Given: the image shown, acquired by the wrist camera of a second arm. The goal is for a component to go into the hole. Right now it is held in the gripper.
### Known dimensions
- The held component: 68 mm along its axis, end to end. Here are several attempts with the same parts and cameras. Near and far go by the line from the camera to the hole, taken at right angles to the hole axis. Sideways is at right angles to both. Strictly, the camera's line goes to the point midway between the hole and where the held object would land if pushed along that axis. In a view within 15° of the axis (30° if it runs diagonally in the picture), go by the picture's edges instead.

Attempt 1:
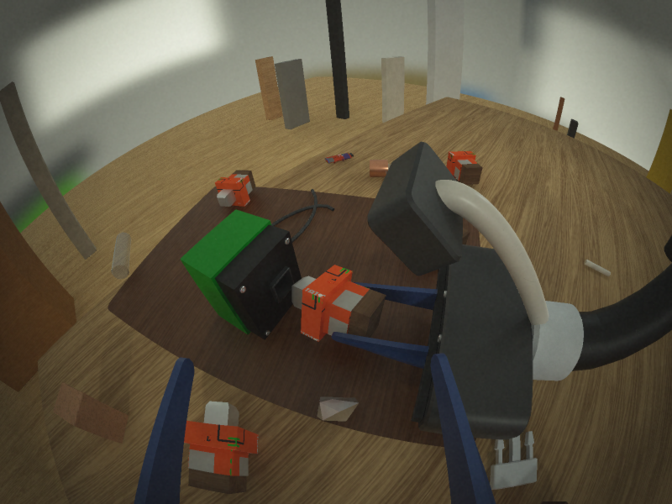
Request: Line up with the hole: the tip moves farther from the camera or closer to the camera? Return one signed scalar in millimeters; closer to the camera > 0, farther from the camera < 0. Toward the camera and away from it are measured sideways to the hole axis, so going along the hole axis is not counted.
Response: 1
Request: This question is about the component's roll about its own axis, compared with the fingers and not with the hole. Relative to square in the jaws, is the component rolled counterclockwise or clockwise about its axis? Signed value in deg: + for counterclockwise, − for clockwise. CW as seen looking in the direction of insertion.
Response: -23
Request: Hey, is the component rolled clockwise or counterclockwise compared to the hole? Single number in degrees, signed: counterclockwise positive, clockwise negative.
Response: -21
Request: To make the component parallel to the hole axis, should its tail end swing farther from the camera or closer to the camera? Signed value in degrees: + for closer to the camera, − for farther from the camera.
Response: 0
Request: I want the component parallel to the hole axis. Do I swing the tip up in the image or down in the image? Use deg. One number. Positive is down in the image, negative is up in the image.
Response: 0

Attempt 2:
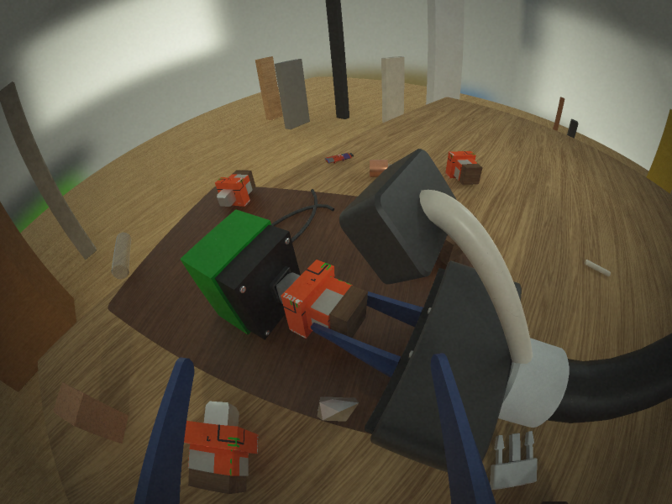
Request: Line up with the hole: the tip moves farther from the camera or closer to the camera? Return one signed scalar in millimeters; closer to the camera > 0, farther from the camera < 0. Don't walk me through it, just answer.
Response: -2
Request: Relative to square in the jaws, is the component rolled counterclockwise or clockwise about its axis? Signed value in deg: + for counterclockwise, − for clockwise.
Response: -7
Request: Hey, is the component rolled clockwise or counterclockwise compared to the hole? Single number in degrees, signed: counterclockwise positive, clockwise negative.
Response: -7
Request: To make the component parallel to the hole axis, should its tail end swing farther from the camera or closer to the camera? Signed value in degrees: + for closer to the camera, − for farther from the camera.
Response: -1
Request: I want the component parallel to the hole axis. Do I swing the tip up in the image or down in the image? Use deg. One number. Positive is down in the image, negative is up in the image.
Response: 0

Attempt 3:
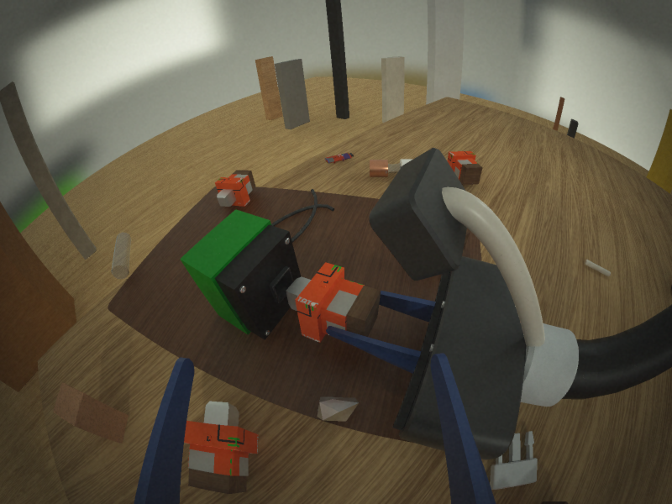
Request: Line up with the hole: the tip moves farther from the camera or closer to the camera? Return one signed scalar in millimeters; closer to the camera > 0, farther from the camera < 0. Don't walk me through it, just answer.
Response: -1
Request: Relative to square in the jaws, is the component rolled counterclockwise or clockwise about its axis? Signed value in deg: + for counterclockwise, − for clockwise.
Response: -9
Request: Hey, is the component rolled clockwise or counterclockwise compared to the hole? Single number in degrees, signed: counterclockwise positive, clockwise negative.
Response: -9
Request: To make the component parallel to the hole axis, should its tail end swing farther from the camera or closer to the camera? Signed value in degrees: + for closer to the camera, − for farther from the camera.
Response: 1
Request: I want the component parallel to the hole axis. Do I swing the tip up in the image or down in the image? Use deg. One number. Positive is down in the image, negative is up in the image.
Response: -4
